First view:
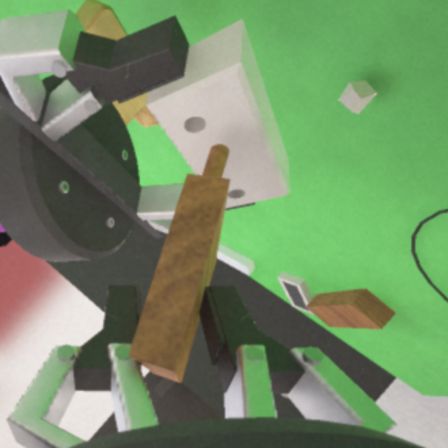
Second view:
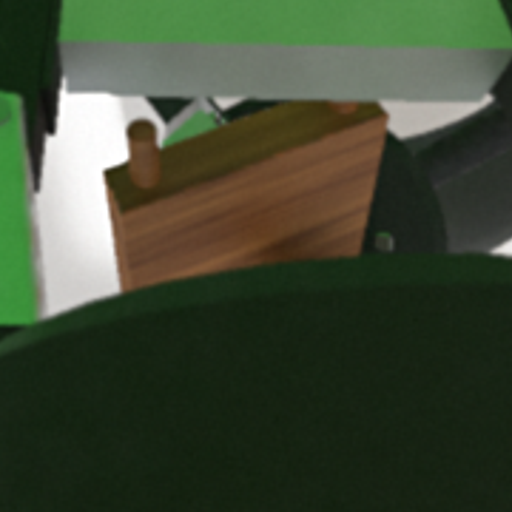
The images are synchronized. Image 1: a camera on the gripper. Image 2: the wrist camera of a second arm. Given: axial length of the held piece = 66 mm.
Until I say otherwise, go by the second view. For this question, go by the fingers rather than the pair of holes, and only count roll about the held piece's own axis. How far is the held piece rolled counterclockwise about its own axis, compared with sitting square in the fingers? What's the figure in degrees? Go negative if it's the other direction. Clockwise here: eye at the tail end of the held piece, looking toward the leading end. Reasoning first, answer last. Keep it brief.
Across its leading end, its midline runs from [126, 132] to [362, 50]
Square in the fingers, that would run from [143, 156] to [340, 32]
So it's rolled about 14° counterclockwise
Final answer: 14
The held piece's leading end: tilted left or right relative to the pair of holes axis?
left
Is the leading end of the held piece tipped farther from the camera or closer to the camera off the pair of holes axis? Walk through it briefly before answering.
Leading end at [249, 89]
50 mm back along its center line: [243, 244]
If it were straight, that would be at [222, 206]
The difference has a component of 32.2 px closer to the camera
At about 4.09 px/mm, that's 32.2 / 4.09 = 7.9 mm
Its tail end leans asin(7.9 / 50) = 9° that way, so its leading end points farther from the camera
Final answer: farther
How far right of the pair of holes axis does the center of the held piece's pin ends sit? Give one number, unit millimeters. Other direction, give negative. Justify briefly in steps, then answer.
Leading end at [249, 89], pair of holes at [256, 52]
Gap along the axis ≈ 11.0 mm
Pushed straight in, it lands at [258, 54]
Its miss has a component of 2.2 px right
Scale that way ≈ 5.96 px/mm
Offset = 2.2 / 5.96 = 0.4 mm
Final answer: 0.4
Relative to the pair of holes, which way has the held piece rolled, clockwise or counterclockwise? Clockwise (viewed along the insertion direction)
clockwise
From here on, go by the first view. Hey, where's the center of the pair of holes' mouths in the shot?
[218, 164]
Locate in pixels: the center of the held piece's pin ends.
[215, 190]
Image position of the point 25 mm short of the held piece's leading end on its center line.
[196, 254]
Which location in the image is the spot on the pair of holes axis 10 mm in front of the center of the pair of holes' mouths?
[217, 188]
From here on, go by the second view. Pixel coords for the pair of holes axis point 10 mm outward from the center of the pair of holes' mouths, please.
[248, 84]
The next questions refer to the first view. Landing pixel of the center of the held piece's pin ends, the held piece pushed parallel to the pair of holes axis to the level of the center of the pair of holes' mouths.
[216, 163]
